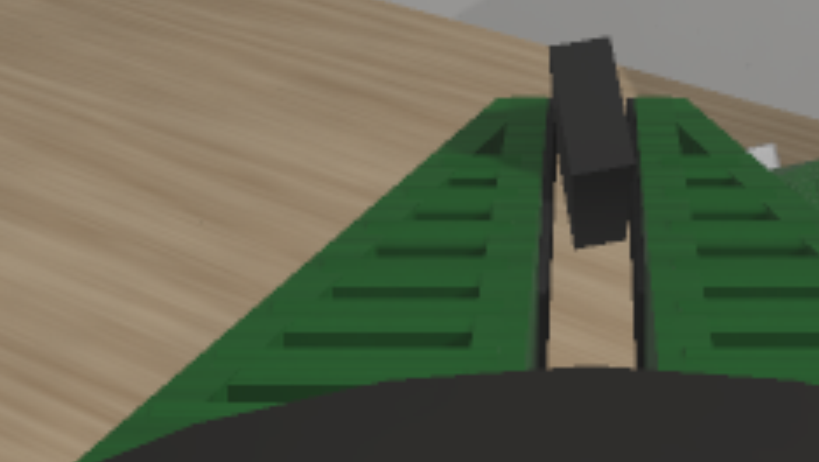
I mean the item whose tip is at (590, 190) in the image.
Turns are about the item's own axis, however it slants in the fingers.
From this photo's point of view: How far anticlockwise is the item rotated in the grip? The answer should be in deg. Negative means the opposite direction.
10.4
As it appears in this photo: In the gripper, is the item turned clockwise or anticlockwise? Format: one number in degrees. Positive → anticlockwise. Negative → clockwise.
10.4
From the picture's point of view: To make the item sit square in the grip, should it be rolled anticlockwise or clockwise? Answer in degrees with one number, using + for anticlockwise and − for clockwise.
-10.4
